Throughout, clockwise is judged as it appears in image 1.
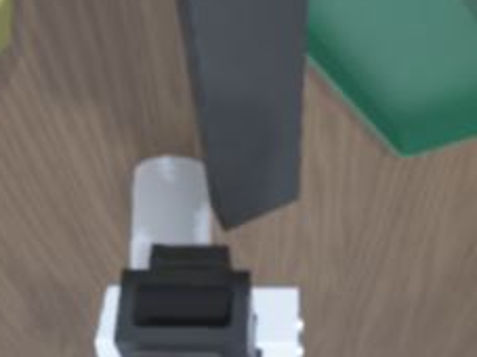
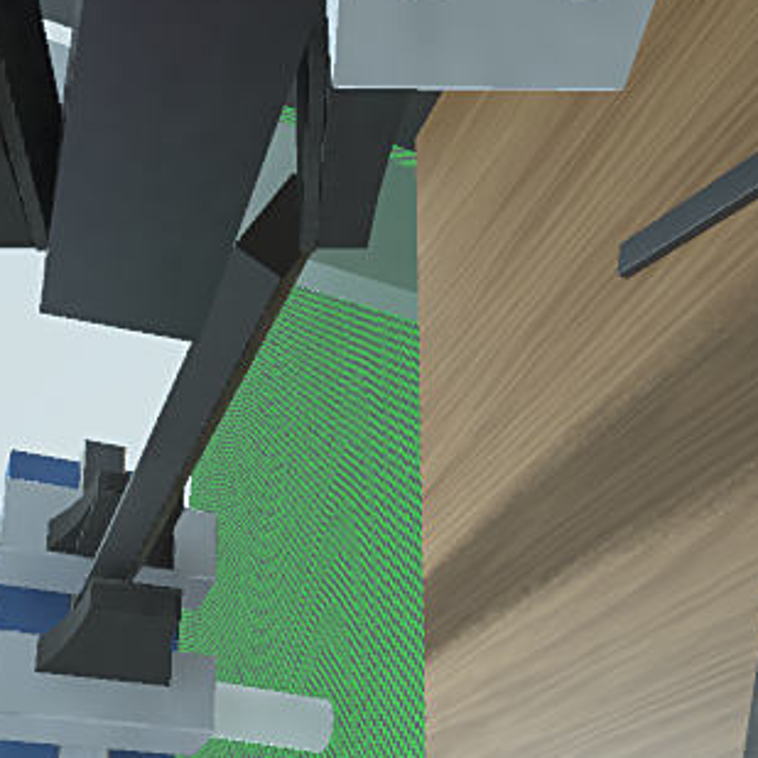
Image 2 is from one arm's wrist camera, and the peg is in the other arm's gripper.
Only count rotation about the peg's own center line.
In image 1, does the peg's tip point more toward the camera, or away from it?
Away
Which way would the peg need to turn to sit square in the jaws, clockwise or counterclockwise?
Clockwise
